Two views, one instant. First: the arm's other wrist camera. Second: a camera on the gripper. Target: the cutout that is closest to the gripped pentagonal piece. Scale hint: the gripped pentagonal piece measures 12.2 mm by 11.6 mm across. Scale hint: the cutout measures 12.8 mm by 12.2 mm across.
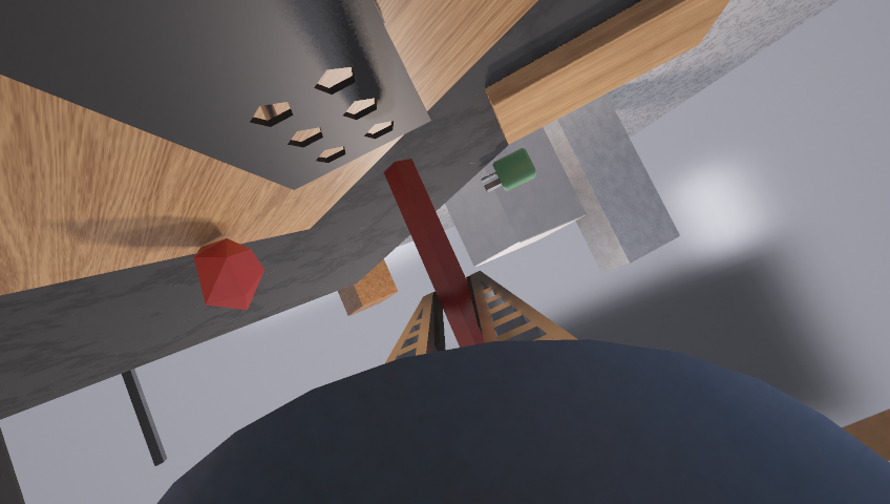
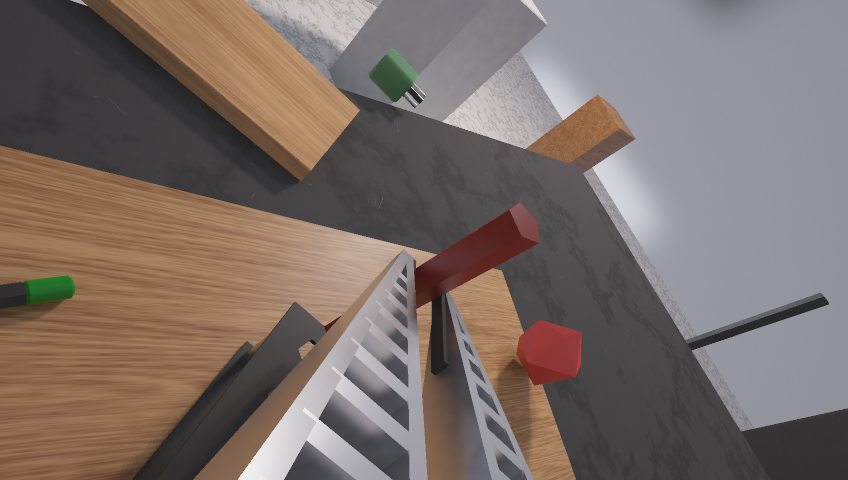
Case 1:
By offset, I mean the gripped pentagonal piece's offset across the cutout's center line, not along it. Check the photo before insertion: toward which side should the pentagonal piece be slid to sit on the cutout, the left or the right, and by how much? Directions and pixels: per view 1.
The left, 0.7 mm

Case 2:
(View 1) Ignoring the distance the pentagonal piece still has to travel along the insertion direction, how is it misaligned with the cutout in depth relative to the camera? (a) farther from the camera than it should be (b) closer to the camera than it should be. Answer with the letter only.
a

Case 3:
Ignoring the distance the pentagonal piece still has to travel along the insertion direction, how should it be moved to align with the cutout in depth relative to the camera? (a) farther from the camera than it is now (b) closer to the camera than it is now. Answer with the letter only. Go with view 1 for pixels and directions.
b

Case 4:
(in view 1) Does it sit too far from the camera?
Yes.

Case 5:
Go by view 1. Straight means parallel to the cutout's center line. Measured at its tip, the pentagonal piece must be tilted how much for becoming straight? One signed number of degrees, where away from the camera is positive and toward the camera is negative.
-5°

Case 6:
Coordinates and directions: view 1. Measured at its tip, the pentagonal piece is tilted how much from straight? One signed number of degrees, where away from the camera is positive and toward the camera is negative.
+5°

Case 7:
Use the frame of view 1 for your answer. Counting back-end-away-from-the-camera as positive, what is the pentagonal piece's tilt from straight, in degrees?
-5 degrees
